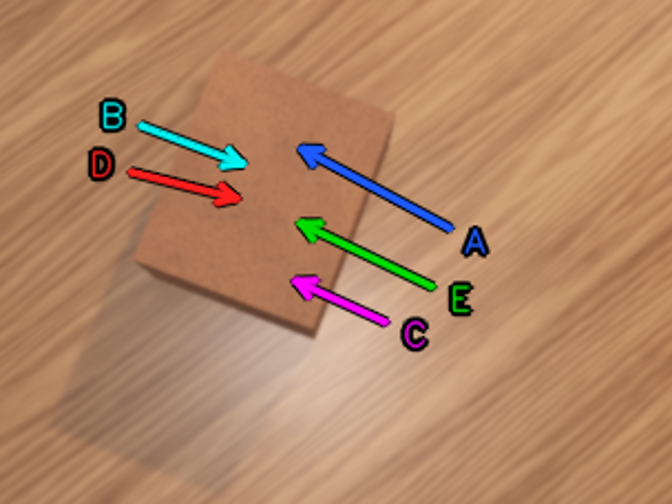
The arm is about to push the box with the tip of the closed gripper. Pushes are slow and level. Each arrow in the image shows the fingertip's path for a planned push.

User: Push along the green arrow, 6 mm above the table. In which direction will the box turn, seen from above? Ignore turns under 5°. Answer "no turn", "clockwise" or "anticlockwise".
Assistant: no turn
